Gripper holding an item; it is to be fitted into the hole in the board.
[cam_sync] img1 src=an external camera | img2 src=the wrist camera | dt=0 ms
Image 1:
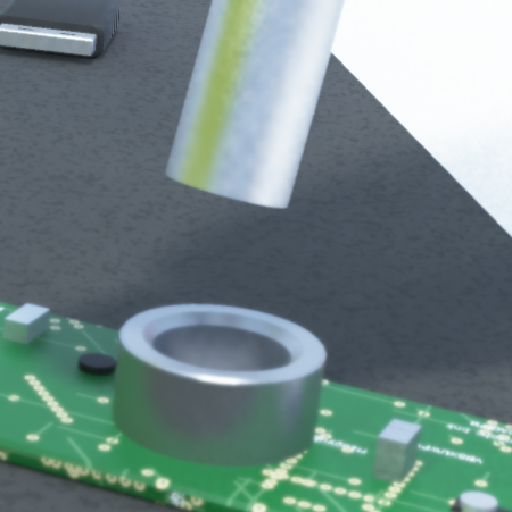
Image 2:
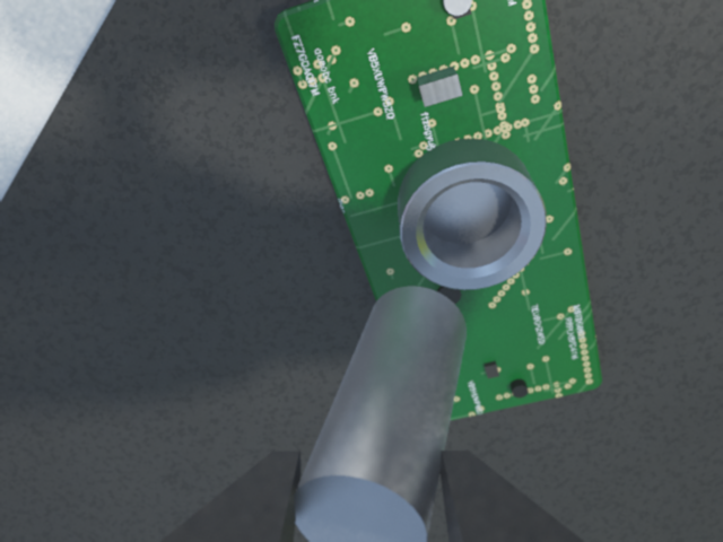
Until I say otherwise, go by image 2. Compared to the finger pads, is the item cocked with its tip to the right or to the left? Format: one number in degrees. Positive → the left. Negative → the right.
-14

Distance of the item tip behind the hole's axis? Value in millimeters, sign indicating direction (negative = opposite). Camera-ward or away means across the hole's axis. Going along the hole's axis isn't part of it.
9

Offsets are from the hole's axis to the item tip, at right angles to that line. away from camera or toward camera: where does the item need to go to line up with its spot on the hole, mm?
toward camera, 9 mm

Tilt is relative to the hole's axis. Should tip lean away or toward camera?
toward

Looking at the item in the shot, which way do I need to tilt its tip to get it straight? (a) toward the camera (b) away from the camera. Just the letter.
a

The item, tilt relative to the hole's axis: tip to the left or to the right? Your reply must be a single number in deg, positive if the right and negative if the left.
14

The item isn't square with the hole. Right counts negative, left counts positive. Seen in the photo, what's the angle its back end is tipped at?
14°

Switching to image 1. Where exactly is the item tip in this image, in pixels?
[226, 189]

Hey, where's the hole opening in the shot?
[223, 340]

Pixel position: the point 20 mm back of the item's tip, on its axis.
[259, 69]

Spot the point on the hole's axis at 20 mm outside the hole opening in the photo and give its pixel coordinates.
[236, 220]

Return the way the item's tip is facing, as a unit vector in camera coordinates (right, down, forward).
[-0.25, 0.95, 0.19]

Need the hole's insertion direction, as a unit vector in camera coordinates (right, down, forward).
[-0.08, 0.93, 0.37]

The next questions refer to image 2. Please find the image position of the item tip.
[417, 327]

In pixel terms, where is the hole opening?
[473, 230]

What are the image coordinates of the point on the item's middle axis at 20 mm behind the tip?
[397, 391]

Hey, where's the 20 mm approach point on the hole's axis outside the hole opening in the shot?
[487, 280]

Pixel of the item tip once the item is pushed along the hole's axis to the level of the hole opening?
[412, 276]

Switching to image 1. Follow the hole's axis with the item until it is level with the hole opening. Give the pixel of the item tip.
[213, 300]
